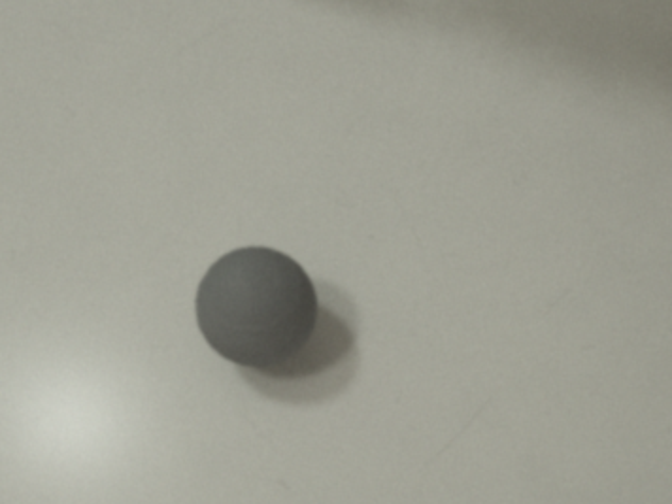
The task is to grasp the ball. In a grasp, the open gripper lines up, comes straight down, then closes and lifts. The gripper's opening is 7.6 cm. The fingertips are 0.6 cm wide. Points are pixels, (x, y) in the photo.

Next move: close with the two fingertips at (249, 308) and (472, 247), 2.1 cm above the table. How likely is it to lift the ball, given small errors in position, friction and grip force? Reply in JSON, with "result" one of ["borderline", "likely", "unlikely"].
{"result": "unlikely"}
